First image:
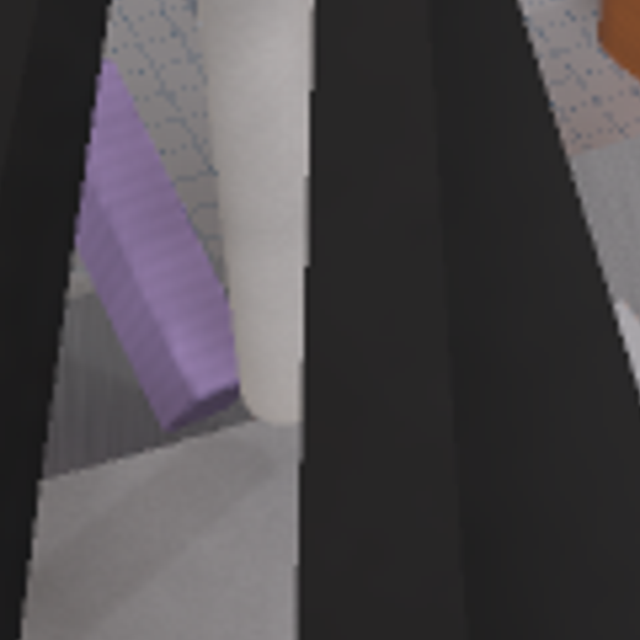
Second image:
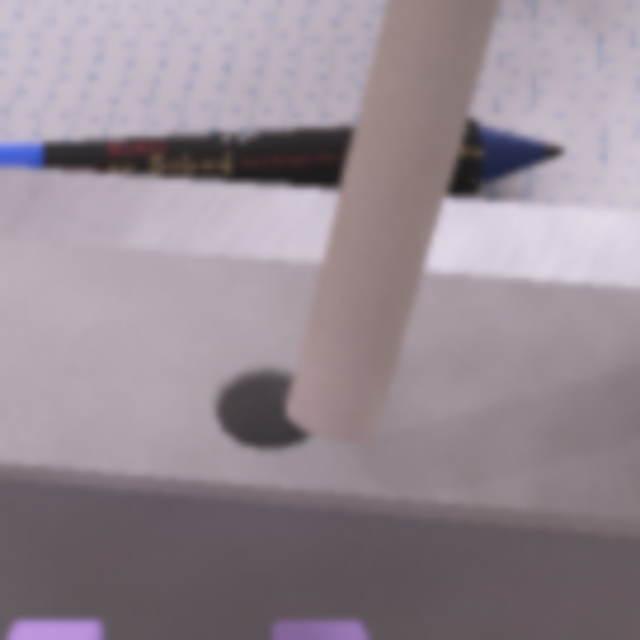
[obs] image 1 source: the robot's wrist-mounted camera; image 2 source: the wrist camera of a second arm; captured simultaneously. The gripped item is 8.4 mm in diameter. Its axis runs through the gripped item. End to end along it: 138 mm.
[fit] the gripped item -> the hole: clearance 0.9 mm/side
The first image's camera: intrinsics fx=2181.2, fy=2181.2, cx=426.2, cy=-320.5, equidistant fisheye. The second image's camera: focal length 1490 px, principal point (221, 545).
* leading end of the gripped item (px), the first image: (283, 384)
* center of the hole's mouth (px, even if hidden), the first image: (376, 465)
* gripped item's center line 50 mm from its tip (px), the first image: (266, 132)
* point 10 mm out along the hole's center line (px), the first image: (378, 395)
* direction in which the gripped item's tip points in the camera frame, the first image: [-0.03, 0.66, 0.76]
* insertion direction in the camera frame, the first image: [-0.04, 0.89, 0.46]
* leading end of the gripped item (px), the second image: (332, 418)
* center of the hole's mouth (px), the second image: (268, 407)
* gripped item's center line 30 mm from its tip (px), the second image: (422, 80)
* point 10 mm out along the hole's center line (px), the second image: (270, 329)
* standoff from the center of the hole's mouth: 6.9 mm
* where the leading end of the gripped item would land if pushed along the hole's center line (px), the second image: (328, 471)
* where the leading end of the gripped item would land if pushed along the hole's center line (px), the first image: (283, 432)
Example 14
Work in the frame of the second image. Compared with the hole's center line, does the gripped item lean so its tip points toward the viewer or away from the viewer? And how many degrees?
toward, 19°
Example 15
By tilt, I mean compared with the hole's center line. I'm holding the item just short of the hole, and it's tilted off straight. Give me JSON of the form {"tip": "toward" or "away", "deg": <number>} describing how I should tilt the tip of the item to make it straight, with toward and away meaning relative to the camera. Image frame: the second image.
{"tip": "away", "deg": 19}
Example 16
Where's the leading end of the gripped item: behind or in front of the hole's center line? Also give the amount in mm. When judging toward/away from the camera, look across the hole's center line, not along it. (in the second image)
in front, 7.9 mm
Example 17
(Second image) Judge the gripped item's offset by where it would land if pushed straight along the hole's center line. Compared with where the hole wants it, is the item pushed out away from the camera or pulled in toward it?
Pulled in
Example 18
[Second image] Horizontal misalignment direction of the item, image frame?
right
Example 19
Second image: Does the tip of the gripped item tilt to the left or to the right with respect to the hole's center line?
left
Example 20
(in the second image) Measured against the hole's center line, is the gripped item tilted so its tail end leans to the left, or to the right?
right
